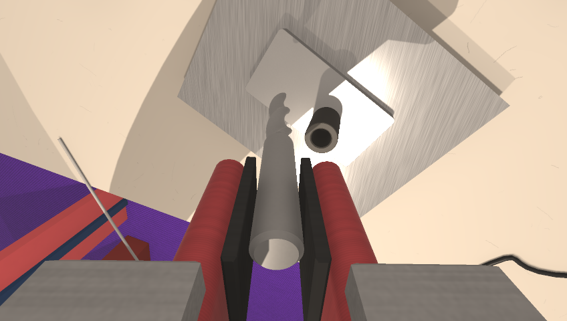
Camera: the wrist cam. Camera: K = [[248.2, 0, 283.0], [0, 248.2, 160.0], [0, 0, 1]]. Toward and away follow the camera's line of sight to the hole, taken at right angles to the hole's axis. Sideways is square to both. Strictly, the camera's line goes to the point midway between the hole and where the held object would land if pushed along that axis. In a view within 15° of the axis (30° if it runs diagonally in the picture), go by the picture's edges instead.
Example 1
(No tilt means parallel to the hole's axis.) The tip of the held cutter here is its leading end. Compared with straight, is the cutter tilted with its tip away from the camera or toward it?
It's tilted with its tip away from the camera.
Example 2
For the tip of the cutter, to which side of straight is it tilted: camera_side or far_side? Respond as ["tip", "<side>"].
["tip", "far_side"]
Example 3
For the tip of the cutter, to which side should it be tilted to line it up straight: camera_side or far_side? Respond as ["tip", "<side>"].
["tip", "camera_side"]
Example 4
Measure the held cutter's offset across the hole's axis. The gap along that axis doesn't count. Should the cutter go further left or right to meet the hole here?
right
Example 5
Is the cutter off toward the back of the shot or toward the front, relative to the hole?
Toward the front
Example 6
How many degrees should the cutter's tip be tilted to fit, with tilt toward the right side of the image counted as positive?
13.0°
